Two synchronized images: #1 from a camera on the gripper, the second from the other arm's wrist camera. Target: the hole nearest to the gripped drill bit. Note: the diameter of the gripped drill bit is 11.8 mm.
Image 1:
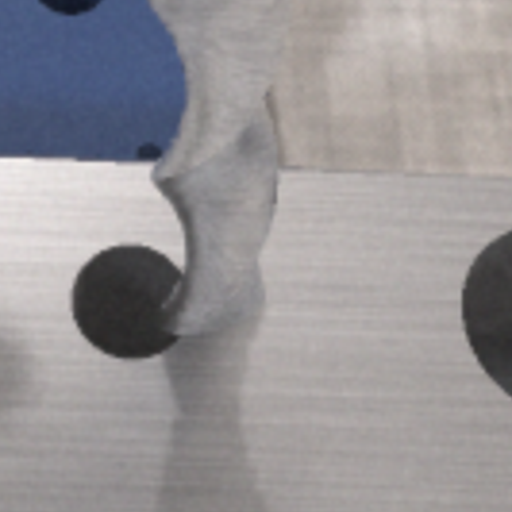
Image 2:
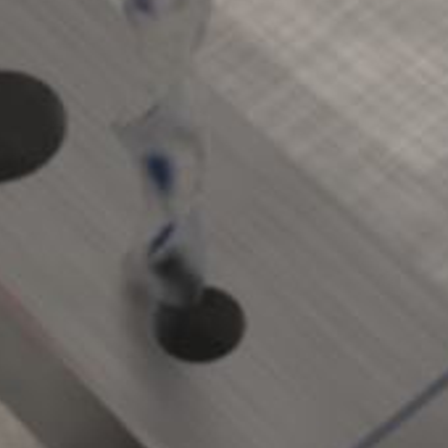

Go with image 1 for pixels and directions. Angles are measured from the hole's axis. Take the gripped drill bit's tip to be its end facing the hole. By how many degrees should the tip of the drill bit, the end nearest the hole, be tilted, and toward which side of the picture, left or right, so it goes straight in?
5° to the left

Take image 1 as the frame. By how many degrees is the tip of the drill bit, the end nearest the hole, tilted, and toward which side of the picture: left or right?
5° to the right

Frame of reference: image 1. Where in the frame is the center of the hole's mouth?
(131, 300)

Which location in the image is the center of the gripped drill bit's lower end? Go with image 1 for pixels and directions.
(210, 306)

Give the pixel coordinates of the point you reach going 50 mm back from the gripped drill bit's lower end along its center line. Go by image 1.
(217, 34)

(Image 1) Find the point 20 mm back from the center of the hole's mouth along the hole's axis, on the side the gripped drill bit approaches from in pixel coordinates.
(145, 211)

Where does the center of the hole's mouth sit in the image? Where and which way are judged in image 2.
(199, 323)

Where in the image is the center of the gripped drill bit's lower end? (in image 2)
(162, 281)

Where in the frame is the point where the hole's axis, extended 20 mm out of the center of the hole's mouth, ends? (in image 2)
(194, 235)

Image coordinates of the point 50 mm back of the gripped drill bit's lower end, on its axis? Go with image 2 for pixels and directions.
(159, 54)

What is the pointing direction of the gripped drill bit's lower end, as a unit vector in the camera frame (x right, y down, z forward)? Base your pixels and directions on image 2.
[-0.07, 0.47, 0.88]

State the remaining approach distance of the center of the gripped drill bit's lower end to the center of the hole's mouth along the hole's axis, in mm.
0.6 mm

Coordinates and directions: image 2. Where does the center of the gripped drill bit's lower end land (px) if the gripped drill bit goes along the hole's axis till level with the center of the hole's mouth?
(162, 283)

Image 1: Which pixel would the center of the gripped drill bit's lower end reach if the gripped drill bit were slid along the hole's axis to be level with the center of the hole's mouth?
(210, 308)
